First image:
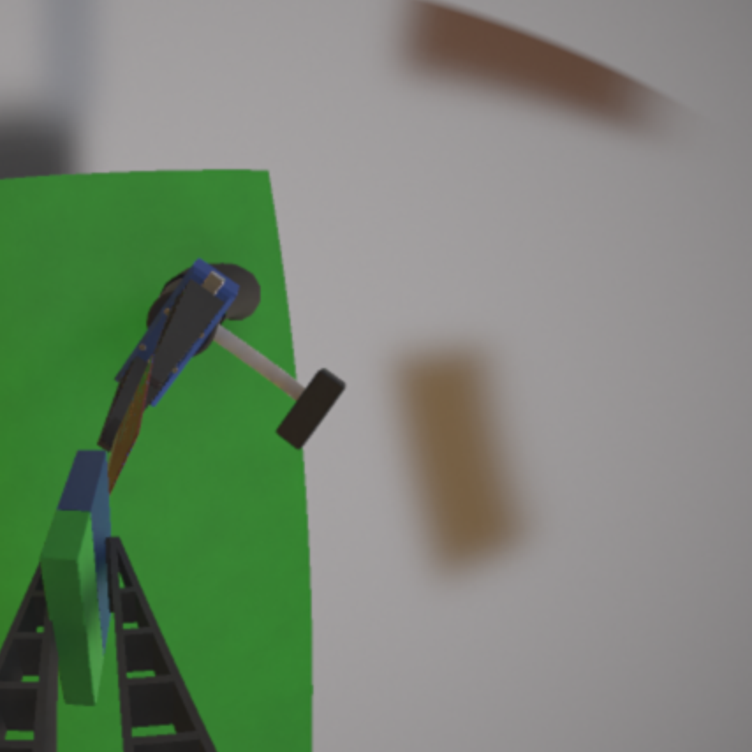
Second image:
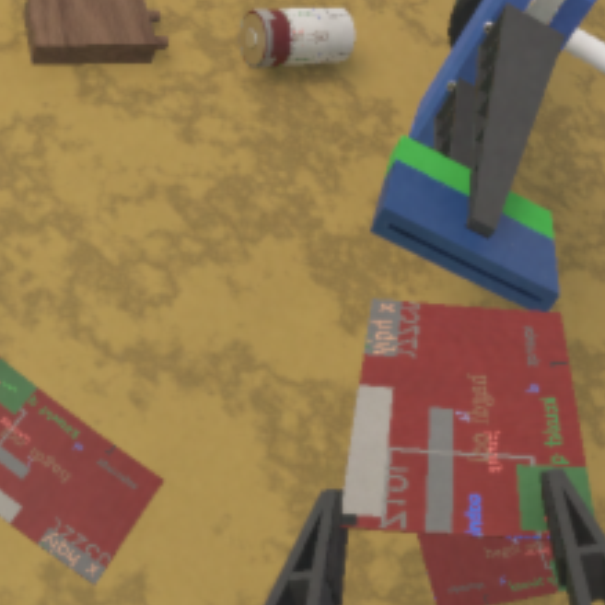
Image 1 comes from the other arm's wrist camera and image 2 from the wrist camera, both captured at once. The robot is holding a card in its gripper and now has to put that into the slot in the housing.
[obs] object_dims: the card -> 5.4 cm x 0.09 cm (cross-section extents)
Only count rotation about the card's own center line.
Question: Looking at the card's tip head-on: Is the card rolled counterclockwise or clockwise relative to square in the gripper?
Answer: Counterclockwise

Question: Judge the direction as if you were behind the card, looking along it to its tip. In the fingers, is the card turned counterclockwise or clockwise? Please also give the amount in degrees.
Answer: Clockwise, 9.8°
